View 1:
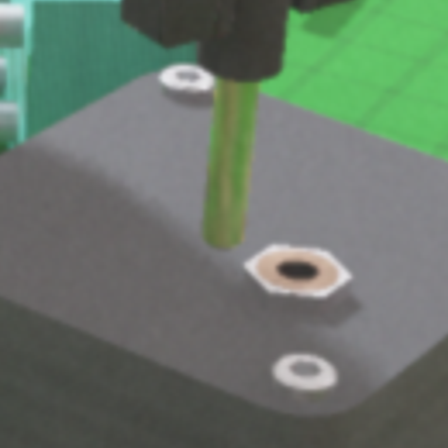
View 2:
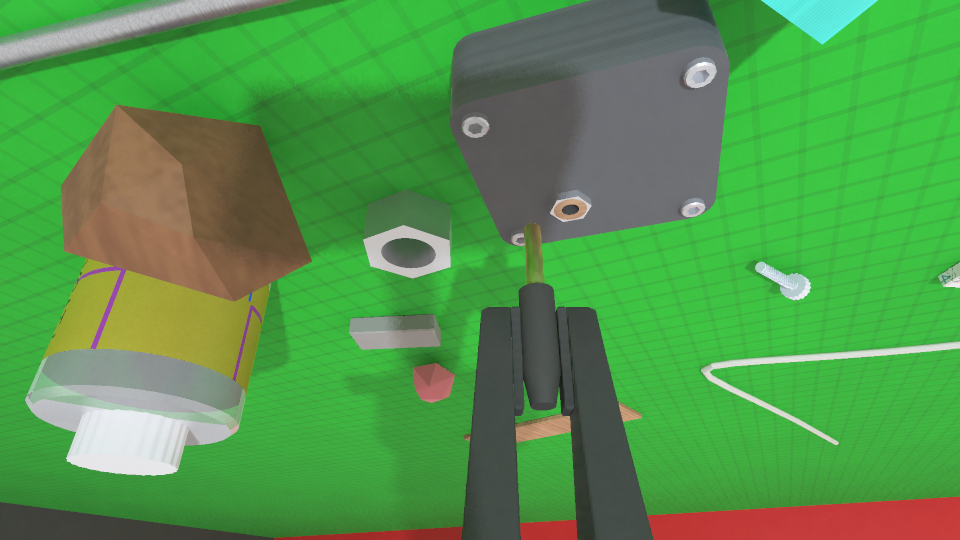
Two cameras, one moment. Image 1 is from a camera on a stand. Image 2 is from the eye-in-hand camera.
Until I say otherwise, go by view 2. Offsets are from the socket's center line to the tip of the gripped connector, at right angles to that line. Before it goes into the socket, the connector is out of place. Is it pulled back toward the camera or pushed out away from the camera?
Pulled back
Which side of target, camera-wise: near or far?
Near.
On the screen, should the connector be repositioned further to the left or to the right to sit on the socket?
It should be repositioned further to the right.
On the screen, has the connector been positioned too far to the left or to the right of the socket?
It has been positioned too far to the left.
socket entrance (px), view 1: x=297, y=270
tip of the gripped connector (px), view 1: x=222, y=242
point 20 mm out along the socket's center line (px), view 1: x=321, y=79
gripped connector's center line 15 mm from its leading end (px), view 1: x=236, y=94
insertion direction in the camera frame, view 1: [-0.10, 0.83, 0.55]
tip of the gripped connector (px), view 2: x=532, y=226
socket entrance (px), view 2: x=570, y=209
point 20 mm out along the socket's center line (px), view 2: x=578, y=279
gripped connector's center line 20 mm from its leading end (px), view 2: x=536, y=299
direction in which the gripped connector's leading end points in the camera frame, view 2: [0.00, -0.85, 0.52]
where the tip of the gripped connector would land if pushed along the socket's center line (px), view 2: x=530, y=208
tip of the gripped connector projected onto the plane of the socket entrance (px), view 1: x=216, y=294
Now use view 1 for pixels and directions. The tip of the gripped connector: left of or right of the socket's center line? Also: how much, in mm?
7 mm left
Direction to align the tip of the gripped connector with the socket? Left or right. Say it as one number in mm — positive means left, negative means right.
-7
